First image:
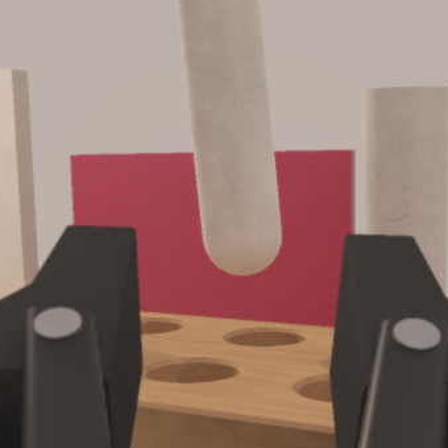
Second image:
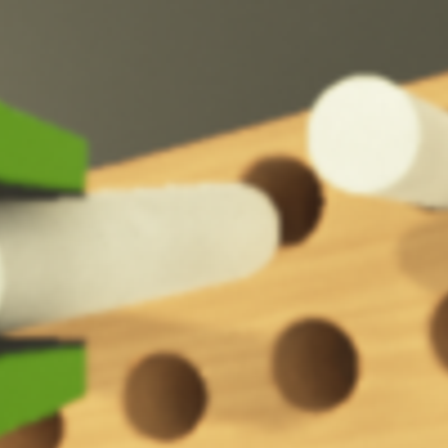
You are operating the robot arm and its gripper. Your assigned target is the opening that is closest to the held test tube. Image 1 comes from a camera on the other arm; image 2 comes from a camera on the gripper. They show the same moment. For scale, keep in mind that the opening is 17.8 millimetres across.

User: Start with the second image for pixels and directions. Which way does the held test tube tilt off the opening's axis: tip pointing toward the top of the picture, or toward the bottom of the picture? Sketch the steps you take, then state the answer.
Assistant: Tip at (248, 228)
50 mm back along its center line: (117, 248)
If it were straight, that would be at (127, 218)
The difference has a component of 30.4 px toward the bottom of the picture
At about 6.95 px/mm, that's 30.4 / 6.95 = 4.4 mm
Its back end leans asin(4.4 / 50) = 5° that way, so its tip points toward the top of the picture
=> Up
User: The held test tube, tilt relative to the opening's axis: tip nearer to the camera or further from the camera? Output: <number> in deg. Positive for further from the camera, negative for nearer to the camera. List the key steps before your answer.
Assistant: If it were straight, the held test tube would be seen about 20° from end-on
It's seen about 22° from end-on
Its back end leans 22 - 20 = 2° further from the camera, so its tip points nearer to the camera
=> -2
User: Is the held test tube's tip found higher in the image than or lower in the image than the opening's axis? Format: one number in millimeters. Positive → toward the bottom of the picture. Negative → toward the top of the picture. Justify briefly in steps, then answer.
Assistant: Tip at (248, 228), opening at (279, 202)
Gap along the axis ≈ 14.4 mm
Pushed straight in, it lands at (275, 230)
Its miss has a component of 28.5 px toward the bottom of the picture
Scale that way ≈ 5.34 px/mm
Offset = 28.5 / 5.34 = 5.3 mm
=> 5.3
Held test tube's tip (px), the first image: (246, 273)
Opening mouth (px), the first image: (266, 336)
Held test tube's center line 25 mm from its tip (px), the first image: (234, 155)
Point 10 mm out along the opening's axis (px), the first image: (265, 291)
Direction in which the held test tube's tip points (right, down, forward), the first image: [0.10, 0.97, 0.20]
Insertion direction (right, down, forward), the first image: [0.02, 0.99, 0.16]
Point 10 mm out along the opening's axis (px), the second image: (261, 199)
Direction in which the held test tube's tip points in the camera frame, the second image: [0.36, -0.08, 0.93]
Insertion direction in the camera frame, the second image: [0.33, 0.00, 0.94]
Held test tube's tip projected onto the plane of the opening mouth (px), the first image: (247, 340)
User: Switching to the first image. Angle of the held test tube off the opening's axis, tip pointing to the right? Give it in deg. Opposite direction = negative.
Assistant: 5
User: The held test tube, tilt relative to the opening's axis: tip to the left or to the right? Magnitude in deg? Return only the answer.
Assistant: 5° right
